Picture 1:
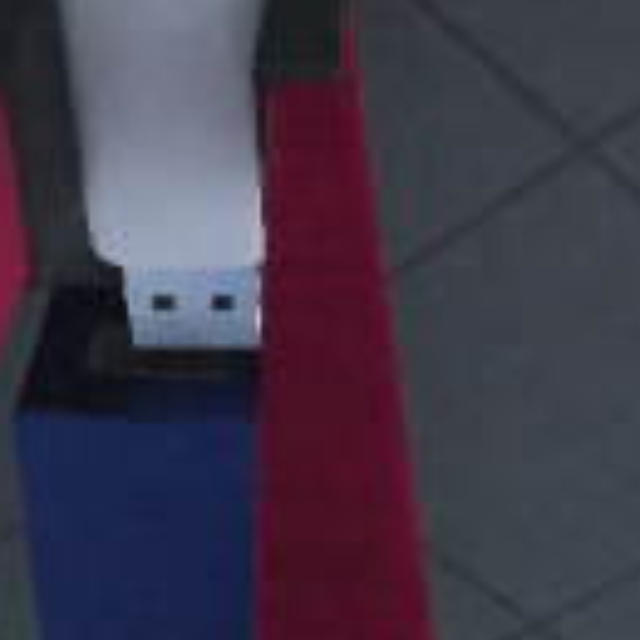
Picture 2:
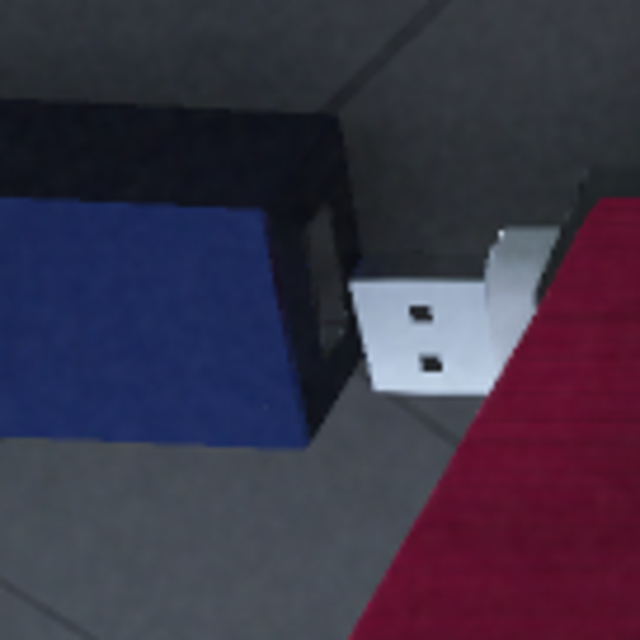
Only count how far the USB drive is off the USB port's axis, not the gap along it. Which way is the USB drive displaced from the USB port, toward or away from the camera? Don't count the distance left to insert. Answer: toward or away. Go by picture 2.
away

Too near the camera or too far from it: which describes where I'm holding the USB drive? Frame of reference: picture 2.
Too far from it.

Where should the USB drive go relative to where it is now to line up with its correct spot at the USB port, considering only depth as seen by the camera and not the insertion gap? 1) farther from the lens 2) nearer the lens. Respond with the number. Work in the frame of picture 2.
2

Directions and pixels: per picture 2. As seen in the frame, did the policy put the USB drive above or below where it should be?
Below

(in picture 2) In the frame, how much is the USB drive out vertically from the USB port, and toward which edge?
3.4 mm, toward the bottom edge

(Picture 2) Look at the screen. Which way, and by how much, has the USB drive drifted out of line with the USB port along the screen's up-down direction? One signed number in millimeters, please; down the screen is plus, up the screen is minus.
+3.4 mm
